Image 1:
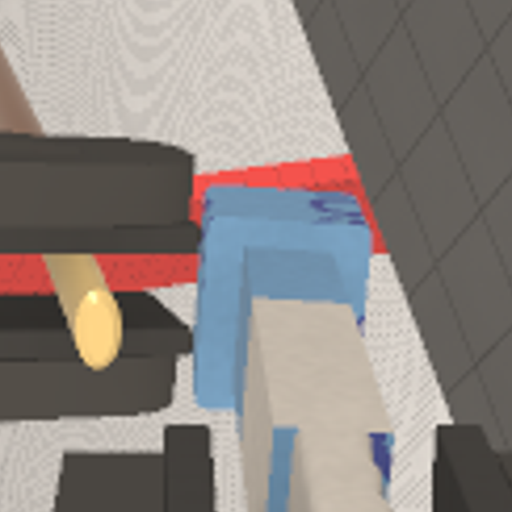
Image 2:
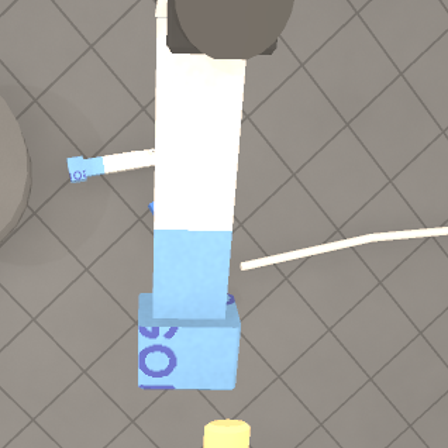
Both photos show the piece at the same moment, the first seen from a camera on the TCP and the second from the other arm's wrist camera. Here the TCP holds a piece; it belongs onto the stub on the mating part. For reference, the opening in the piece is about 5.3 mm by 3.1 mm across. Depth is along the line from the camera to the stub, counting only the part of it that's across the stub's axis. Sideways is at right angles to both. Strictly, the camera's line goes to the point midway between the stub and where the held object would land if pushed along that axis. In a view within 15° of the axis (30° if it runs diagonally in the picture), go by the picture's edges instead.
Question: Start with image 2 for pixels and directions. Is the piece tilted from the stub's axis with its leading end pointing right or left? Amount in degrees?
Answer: left, 1°
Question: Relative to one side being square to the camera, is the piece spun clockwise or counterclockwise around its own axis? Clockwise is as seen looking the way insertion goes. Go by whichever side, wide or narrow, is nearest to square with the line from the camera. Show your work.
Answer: Across its leading end, its midline runs from [138, 370] to [231, 371]
Square to the camera, that would run from [138, 369] to [231, 373]
So it's rolled about 4° counterclockwise
Answer: counterclockwise
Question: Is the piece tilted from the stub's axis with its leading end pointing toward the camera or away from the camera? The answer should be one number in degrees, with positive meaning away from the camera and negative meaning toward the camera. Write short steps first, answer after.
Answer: If it were straight, the piece would be seen about 69° from end-on
It's seen about 60° from end-on
Its back end leans 69 - 60 = 9° toward the camera, so its leading end points away from the camera
Answer: 9
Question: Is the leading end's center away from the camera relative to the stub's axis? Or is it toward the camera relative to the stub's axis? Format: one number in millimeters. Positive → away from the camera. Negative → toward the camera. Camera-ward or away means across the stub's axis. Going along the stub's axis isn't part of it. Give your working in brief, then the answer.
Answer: Image 2: leading end at [185, 371], stub at [227, 422]
Image 1: leading end at [273, 278], stub at [99, 332]
Let g be the gap along the axis, d the offset away from image 2's camera, and s the offset to the right in image 2
s ≈ -5.1 mm
In image 2 it looks 5.8 mm out along the axis: 0.9 g + 0.43 d + 0.02 s = 5.8
In image 1 it looks 10.7 mm across the axis (right is positive): 0.86 d - 0.51 s = 10.7
Solving: g = 2.1 mm, d = 9.4 mm
Answer: 9.4
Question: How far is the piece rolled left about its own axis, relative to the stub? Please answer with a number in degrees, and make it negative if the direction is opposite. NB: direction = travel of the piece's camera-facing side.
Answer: 4
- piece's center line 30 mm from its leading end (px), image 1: [313, 462]
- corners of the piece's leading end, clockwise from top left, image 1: [204, 182], [358, 192], [341, 372], [190, 362]
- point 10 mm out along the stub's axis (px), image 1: [122, 387]
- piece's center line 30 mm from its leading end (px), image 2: [197, 97]
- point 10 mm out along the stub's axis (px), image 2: [233, 333]
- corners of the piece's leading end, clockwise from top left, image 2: [139, 352], [228, 353], [235, 391], [137, 390]
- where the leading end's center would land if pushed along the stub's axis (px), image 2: [184, 387]
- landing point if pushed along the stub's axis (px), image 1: [266, 269]
